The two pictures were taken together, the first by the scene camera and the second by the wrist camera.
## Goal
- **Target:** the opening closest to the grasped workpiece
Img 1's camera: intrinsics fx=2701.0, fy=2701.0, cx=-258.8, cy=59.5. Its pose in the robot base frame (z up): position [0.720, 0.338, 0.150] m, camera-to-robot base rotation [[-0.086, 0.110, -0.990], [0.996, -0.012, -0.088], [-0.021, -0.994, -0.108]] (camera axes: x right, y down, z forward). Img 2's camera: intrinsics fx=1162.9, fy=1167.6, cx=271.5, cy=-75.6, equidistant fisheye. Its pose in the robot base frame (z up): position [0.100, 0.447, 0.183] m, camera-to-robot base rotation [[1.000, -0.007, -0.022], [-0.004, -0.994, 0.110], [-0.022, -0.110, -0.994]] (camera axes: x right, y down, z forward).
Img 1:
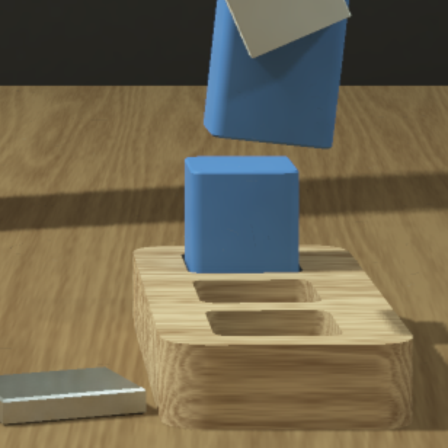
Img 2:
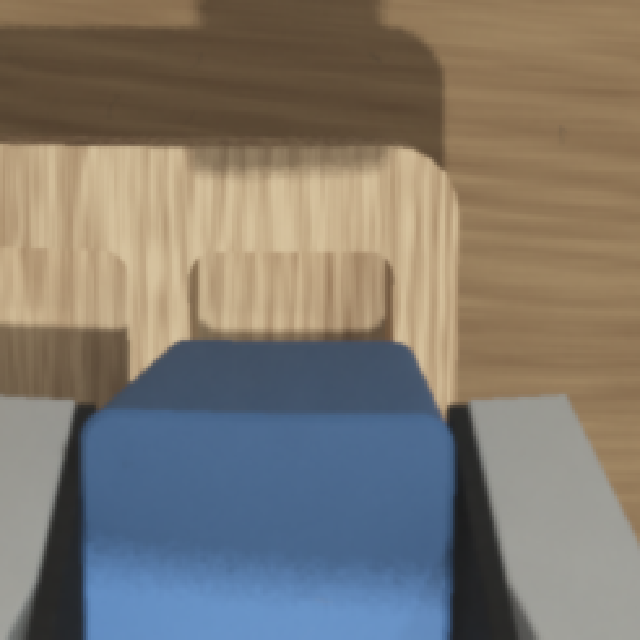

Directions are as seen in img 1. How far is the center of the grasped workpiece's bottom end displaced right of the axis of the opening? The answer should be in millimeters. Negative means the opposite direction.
-1.4
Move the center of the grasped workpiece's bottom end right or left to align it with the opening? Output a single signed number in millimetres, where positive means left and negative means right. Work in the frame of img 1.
-1.4
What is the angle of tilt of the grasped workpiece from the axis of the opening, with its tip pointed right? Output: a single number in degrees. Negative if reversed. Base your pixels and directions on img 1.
-6
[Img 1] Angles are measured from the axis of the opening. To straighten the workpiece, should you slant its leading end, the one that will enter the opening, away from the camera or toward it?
away
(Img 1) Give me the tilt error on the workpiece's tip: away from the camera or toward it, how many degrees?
Toward the camera, 3°
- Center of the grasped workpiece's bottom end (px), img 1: [266, 137]
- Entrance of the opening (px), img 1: [272, 322]
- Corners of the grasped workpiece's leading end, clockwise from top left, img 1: [204, 126], [316, 137], [330, 149], [213, 137]
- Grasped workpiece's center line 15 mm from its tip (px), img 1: [273, 72]
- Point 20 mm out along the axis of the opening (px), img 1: [272, 237]
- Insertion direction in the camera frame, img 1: [0.02, 0.99, 0.11]
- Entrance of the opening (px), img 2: [291, 351]
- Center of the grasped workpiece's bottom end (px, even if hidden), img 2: [289, 462]
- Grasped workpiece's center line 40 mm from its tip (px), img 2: [265, 582]
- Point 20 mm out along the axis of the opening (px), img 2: [290, 390]
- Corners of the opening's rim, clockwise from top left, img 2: [188, 252], [393, 251], [391, 444], [191, 444]
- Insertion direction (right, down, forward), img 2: [0.02, 0.11, 0.99]
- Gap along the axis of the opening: 43.1 mm
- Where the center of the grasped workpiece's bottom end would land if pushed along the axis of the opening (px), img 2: [291, 360]
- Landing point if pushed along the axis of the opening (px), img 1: [266, 322]
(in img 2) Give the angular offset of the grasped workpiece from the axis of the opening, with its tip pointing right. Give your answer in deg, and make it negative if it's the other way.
2
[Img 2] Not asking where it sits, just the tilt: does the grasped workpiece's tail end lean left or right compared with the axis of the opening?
Left
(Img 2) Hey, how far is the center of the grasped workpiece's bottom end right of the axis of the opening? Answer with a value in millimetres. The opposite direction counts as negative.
0.0
